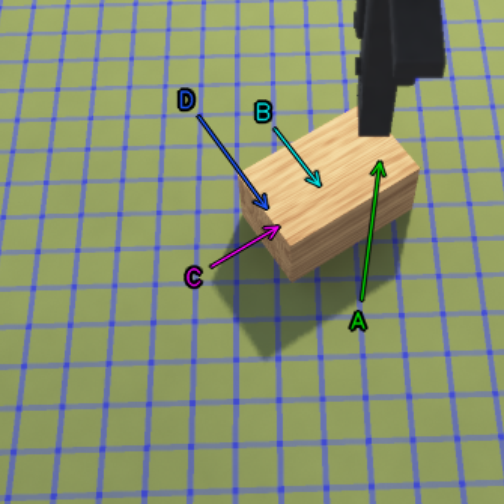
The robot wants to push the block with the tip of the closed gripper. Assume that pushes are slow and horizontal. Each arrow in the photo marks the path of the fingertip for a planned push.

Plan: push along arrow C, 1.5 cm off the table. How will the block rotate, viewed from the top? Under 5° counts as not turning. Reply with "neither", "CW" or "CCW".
neither
